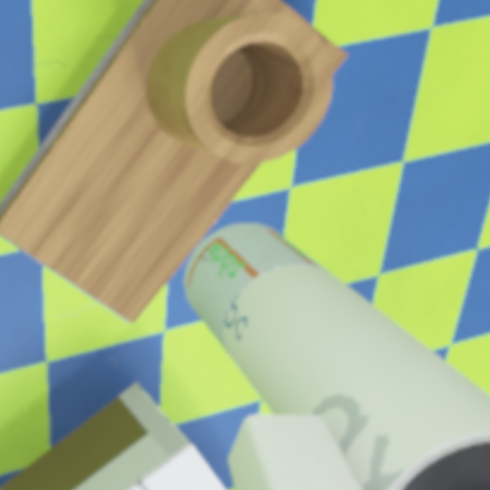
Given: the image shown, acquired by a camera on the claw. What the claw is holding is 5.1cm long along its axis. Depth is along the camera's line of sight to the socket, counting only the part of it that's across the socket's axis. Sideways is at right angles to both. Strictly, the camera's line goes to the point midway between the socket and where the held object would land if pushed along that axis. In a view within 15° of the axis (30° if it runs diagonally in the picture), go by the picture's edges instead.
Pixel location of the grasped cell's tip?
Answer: (238,274)

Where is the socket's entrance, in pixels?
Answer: (259,90)

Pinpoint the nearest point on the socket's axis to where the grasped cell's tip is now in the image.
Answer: (360,102)

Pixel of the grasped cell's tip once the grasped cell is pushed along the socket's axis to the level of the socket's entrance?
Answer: (170,223)

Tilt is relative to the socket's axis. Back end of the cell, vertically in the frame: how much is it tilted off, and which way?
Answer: 5°, down

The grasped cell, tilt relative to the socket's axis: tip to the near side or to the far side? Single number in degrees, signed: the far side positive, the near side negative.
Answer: -2

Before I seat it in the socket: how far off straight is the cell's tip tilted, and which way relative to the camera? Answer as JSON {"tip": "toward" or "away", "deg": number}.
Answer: {"tip": "toward", "deg": 2}

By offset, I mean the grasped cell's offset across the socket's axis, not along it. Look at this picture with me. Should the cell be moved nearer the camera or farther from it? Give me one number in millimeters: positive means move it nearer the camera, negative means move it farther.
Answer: -4.0 mm

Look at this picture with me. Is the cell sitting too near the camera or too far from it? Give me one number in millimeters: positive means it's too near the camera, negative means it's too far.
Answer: +4.0 mm
